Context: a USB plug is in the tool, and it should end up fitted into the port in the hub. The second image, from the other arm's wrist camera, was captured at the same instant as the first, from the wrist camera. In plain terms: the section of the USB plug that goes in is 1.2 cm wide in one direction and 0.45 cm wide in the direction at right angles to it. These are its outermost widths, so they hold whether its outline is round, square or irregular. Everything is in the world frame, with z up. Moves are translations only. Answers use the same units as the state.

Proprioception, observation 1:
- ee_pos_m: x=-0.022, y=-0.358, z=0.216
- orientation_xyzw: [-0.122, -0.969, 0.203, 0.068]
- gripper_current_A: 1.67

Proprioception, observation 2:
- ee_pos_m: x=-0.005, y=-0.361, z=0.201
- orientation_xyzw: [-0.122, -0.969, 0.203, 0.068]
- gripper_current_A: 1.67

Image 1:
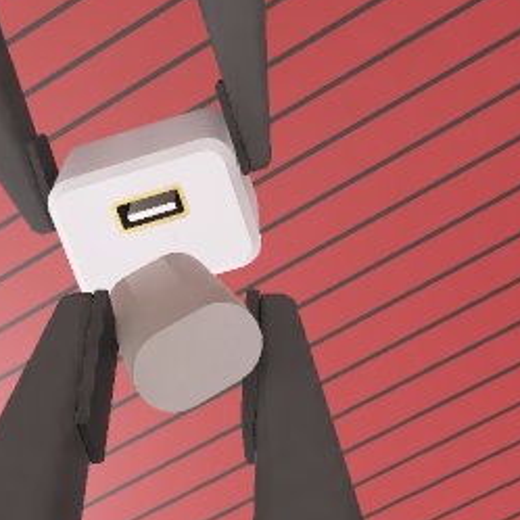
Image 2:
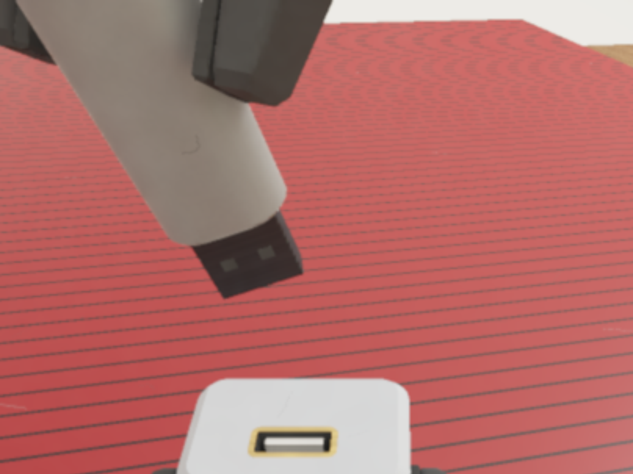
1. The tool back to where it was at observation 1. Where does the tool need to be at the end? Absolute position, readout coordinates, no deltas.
x=-0.022, y=-0.358, z=0.216
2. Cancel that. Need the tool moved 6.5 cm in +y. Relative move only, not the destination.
x=0.000, y=0.065, z=0.000
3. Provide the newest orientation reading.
[-0.122, -0.969, 0.203, 0.068]
